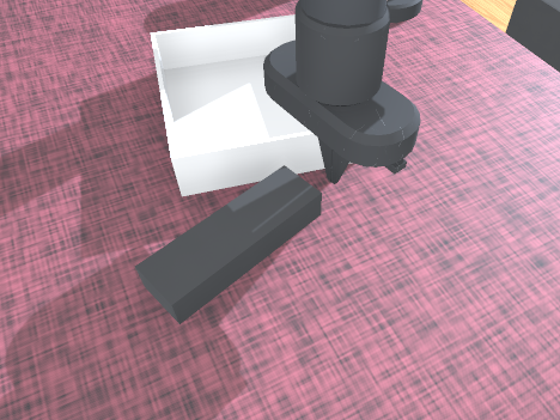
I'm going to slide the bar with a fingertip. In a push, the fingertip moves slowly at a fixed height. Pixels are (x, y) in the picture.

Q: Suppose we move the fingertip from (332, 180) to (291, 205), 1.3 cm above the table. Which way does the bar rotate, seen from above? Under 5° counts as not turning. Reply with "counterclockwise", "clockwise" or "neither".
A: neither
